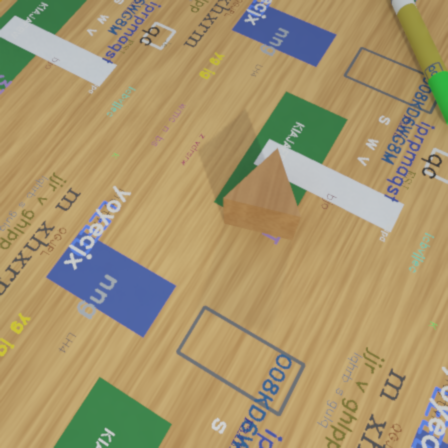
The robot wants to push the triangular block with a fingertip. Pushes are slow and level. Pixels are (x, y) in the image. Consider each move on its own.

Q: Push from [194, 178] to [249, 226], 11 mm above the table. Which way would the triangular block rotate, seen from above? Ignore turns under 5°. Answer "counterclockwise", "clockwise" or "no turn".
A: counterclockwise

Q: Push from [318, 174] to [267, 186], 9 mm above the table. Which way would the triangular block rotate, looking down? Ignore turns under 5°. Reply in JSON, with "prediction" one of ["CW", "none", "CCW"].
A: {"prediction": "CCW"}

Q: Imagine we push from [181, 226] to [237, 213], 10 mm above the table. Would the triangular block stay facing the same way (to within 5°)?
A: Yes.

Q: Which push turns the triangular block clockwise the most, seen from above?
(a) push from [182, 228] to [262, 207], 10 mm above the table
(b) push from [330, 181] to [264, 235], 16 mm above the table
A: (b)
